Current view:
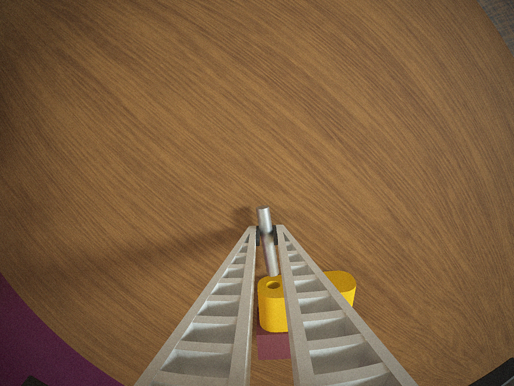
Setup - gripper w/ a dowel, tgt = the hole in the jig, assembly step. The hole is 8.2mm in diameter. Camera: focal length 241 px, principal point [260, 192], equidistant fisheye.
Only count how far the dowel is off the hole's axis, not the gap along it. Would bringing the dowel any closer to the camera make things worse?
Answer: No
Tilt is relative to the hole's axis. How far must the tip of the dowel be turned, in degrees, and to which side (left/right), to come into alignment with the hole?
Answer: 6 degrees, left
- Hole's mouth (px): [273, 284]
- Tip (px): [273, 273]
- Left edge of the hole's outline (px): [266, 284]
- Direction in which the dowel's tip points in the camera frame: [0.16, 0.96, 0.22]
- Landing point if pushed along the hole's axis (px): [273, 282]
